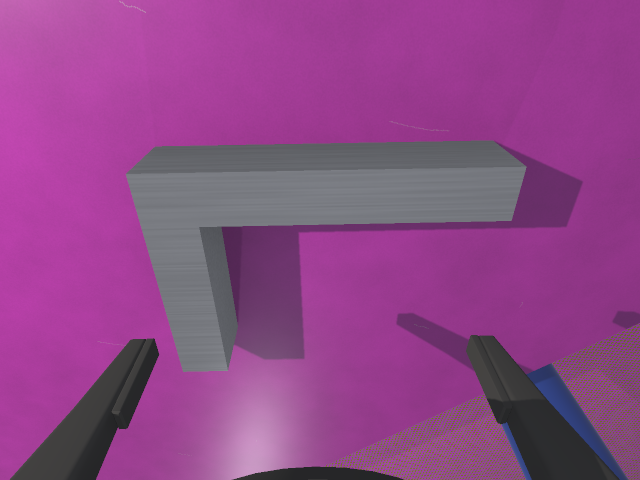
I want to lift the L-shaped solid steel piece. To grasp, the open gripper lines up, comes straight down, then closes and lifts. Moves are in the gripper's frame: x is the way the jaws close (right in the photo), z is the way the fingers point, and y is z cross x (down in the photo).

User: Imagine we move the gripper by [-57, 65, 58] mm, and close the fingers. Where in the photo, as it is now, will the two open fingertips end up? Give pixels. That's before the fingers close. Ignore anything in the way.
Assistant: [112, 351] and [300, 349]

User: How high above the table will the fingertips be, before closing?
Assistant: 22 mm

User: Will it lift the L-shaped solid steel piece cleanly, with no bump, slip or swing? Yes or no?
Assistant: No
